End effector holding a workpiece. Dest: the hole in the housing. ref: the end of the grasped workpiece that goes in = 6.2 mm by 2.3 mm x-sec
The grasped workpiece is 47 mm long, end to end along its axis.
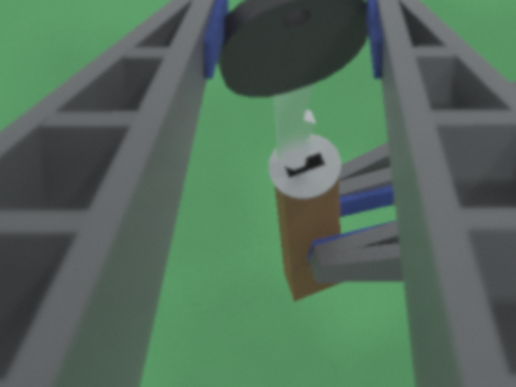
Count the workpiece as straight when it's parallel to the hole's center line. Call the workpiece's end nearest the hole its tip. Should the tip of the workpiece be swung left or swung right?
It should be swung right.
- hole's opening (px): (304, 165)
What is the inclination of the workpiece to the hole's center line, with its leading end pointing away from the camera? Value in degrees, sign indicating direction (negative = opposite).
6
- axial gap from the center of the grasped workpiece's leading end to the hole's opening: 2 mm
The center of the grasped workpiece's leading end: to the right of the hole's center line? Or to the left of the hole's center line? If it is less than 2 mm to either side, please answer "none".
none
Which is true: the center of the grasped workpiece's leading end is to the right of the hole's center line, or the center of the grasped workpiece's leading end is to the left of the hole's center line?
left
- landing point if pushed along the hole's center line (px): (297, 167)
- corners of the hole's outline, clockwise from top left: (283, 165), (320, 152), (325, 165), (288, 178)
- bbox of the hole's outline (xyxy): [283, 152, 325, 178]
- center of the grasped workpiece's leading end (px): (296, 161)
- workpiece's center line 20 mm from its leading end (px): (295, 97)
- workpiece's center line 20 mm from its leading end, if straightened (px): (290, 86)
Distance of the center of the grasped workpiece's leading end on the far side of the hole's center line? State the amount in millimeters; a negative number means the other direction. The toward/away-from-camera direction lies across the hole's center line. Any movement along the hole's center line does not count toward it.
0
